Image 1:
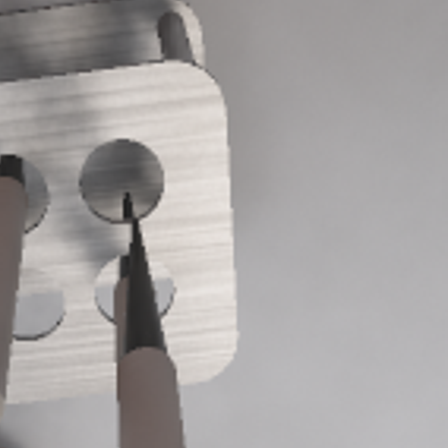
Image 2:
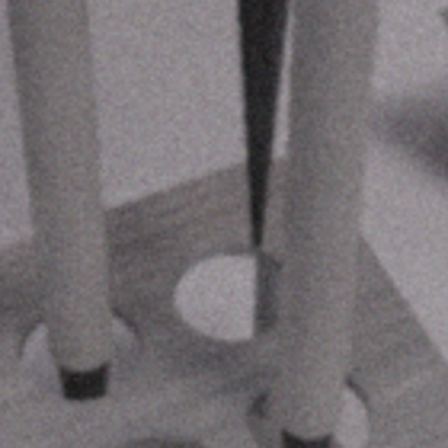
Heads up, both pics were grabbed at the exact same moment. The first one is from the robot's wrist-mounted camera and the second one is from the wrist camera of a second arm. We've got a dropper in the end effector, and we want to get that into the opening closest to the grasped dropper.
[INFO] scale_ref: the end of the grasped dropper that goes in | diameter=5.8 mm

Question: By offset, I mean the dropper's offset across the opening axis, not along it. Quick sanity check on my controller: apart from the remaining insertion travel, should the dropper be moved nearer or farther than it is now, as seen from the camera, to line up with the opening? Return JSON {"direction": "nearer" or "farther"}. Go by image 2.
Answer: {"direction": "farther"}

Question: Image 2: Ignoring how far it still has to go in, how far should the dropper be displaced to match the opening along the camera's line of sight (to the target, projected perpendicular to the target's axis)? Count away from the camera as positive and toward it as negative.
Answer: +1.6 mm

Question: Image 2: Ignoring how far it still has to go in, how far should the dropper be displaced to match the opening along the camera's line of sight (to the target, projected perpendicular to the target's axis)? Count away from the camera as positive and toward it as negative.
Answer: +1.6 mm

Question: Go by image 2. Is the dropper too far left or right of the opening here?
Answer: right

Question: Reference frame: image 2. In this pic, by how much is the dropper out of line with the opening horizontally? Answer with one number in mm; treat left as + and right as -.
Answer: -2.4 mm

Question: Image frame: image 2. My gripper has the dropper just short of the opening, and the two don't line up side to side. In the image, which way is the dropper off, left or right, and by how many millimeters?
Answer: Right, 2.4 mm
